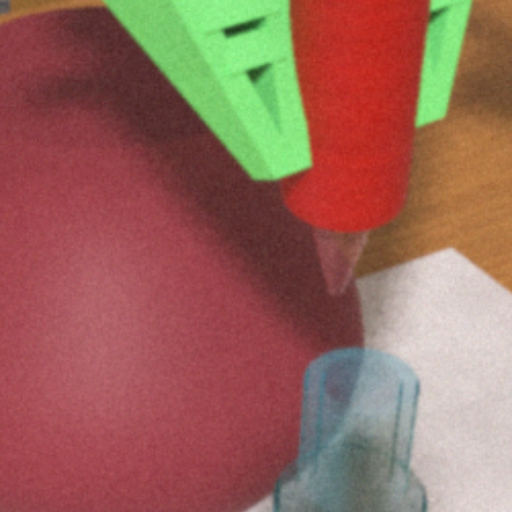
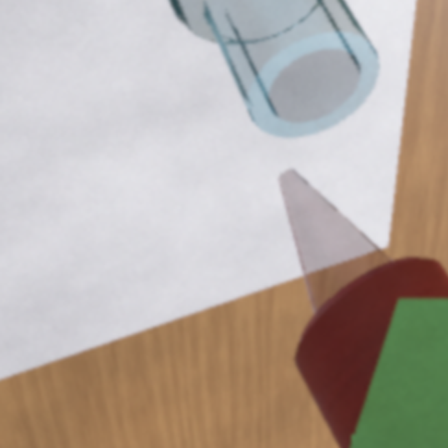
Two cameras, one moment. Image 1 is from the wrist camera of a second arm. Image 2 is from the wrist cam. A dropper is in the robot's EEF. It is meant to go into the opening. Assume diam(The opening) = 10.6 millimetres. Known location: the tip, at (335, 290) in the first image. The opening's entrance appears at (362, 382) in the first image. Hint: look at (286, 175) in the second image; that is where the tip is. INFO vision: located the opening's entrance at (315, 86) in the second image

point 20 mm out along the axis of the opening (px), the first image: (374, 250)
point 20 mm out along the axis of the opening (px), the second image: (391, 229)
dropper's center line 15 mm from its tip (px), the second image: (363, 302)
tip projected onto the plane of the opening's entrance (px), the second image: (254, 104)
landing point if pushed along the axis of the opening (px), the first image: (330, 355)
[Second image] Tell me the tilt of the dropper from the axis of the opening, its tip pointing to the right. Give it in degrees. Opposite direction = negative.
-5
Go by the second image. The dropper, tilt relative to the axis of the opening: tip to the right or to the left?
left
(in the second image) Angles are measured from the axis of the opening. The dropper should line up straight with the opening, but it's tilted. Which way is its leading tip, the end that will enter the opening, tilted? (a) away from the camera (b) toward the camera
b
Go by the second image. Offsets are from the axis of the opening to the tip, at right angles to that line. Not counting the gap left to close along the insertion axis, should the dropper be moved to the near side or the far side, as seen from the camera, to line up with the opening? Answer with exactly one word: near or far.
far
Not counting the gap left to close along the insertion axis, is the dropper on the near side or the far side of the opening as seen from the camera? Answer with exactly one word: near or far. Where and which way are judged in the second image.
near
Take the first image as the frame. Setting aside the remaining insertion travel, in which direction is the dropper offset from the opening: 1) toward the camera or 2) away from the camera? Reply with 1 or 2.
2
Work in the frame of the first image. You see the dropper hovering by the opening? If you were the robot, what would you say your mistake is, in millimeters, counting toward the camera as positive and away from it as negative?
-5 mm
